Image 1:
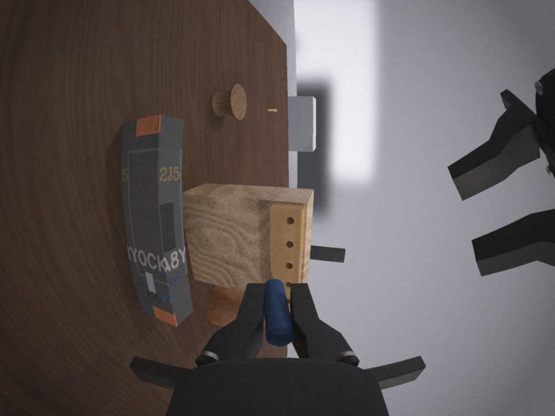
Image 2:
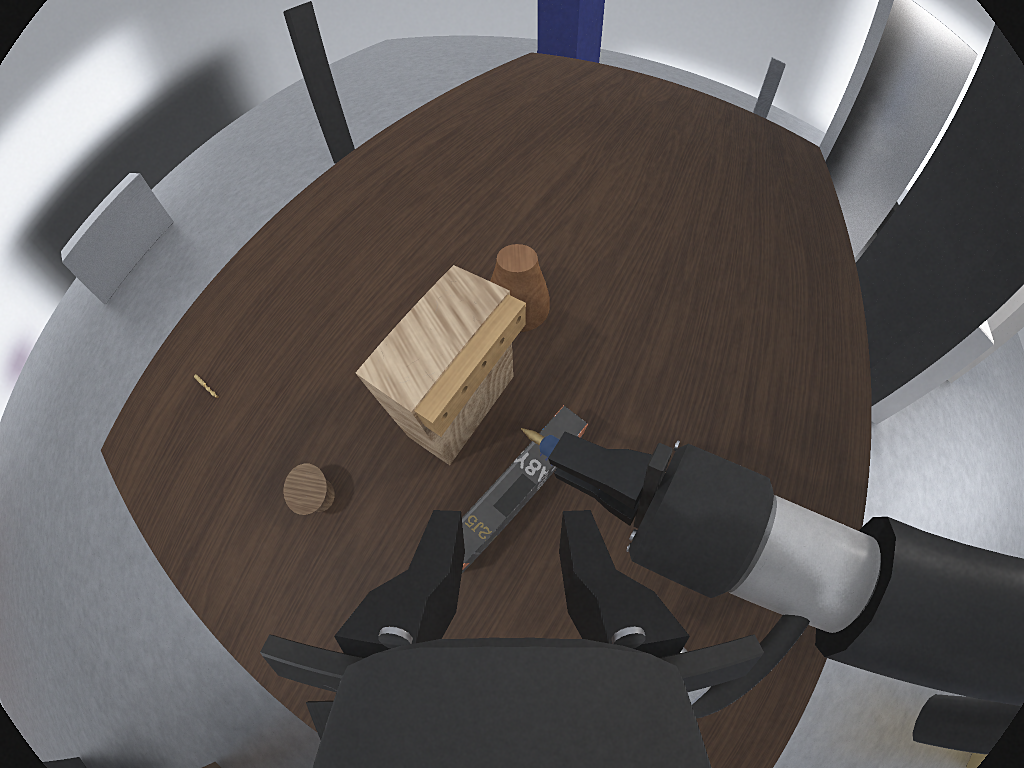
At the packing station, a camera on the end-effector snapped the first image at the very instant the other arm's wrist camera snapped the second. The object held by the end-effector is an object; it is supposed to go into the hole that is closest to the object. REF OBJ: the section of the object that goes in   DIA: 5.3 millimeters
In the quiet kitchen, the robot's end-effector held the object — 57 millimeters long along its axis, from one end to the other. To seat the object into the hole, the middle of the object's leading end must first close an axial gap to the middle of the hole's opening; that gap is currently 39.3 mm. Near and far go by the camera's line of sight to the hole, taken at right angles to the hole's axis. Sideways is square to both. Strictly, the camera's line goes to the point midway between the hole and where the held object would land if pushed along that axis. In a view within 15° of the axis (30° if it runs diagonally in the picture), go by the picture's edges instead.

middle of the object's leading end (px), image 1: [271, 271]
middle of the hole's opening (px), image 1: [289, 244]
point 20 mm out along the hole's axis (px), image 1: [283, 258]
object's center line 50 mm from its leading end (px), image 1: [279, 328]
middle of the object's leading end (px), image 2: [521, 428]
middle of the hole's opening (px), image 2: [464, 390]
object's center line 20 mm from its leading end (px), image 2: [549, 445]
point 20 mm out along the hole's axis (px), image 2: [493, 407]
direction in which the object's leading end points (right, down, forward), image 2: [-0.71, -0.39, 0.58]
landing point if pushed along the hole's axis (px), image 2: [463, 393]
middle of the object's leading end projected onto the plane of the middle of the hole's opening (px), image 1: [286, 242]
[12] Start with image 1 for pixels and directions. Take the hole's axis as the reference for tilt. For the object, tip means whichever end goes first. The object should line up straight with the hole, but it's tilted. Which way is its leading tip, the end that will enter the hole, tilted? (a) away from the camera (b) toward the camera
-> a
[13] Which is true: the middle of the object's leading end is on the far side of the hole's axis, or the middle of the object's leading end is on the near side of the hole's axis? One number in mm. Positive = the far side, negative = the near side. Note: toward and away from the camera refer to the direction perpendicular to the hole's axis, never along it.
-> -0.4
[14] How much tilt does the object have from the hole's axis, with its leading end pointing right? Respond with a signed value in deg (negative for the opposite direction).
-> -16
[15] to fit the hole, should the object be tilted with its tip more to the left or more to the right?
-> right
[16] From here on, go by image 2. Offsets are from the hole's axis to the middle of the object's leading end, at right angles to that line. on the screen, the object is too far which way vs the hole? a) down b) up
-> a
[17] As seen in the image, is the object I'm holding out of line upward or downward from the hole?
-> downward
